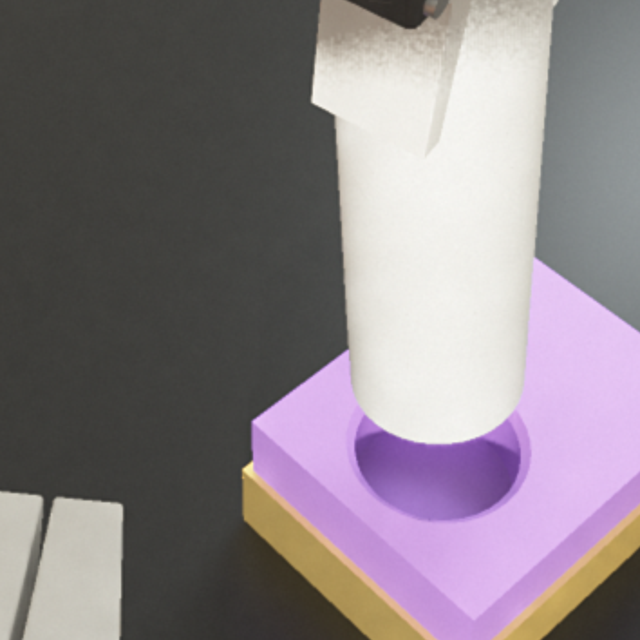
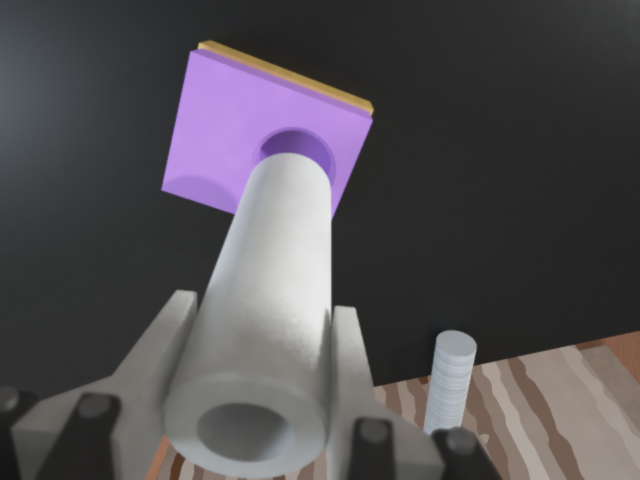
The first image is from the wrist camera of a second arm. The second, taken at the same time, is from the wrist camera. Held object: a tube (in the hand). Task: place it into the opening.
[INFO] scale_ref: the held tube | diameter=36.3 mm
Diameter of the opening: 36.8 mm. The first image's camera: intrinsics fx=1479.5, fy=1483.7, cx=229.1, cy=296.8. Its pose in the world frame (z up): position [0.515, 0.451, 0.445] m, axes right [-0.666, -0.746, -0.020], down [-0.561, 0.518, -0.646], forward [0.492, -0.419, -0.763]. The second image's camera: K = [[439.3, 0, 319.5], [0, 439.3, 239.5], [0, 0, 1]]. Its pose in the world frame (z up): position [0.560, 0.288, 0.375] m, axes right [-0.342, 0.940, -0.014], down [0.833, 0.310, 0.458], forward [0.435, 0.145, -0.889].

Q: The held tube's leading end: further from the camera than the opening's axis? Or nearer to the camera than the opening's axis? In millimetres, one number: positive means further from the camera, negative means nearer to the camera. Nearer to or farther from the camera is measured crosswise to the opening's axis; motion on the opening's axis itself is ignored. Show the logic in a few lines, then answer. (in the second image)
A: The second image: tip at (289, 192), opening at (293, 169)
The first image: tip at (436, 374), opening at (438, 443)
Let g be the gap along the axis, d the offset away from the second image's camera, and s the offset to the right in the second image
s ≈ 0.2 mm
In the second image it looks 9.9 mm out along the axis: 0.32 g + 0.95 d = 9.9
In the first image it looks 14.2 mm out along the axis: 0.58 g + 0.4 d - 0.71 s = 14.2
Solving: g = 22.8 mm, d = 2.7 mm
Final answer: 2.7

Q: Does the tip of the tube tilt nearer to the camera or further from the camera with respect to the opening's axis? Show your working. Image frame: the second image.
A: Tip at (289, 192)
50 mm back along its center line: (277, 258)
If it were straight, that would be at (277, 247)
The difference has a component of 11.8 px further from the camera
At about 2.6 px/mm, that's 11.8 / 2.6 = 4.5 mm
Its back end leans asin(4.5 / 50) = 5° that way, so its tip points nearer to the camera
Final answer: nearer
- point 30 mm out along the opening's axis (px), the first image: (450, 360)
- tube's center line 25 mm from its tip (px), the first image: (437, 293)
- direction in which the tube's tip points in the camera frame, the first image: [0.10, 0.68, 0.73]
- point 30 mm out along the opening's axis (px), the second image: (288, 192)
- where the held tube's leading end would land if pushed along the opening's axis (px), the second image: (292, 175)
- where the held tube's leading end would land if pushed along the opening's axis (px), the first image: (427, 437)
